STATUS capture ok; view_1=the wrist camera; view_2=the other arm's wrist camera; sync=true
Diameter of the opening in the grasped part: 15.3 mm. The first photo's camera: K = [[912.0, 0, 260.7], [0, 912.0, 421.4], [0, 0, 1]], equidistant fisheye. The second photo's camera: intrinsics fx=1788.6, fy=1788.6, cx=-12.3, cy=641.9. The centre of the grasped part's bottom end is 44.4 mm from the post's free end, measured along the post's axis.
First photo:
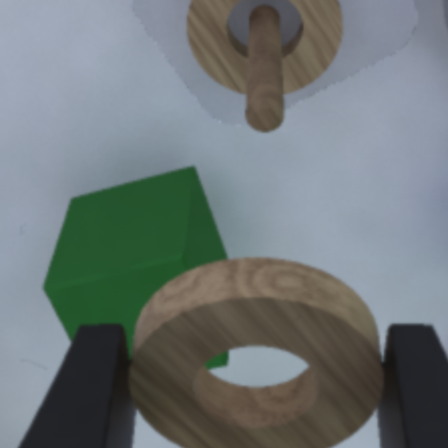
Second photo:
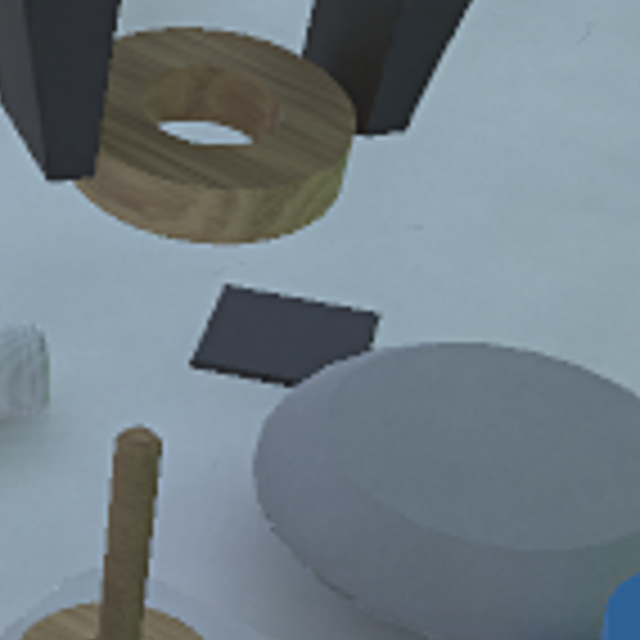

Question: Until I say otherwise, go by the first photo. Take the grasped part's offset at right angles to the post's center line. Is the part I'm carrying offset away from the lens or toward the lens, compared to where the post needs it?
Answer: It's offset away from the lens.

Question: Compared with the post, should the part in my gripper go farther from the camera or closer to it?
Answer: It should go closer to the camera.

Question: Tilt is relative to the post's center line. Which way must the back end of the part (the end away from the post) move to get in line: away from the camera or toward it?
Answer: Toward it

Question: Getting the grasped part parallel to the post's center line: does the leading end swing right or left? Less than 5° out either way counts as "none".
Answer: none

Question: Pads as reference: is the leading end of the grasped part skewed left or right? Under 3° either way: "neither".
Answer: neither

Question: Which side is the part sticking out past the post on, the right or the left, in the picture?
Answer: left

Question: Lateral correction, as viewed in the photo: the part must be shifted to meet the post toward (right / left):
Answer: Right
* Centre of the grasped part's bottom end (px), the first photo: (256, 347)
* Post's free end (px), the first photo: (264, 118)
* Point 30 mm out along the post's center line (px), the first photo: (265, 216)
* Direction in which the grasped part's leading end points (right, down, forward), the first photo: [0.00, -0.78, 0.62]
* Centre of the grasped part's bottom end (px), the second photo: (200, 160)
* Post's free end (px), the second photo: (139, 434)
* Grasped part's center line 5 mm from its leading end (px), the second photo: (207, 120)
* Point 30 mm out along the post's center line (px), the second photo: (159, 229)
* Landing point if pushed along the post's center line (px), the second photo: (164, 482)
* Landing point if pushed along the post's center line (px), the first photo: (258, 175)
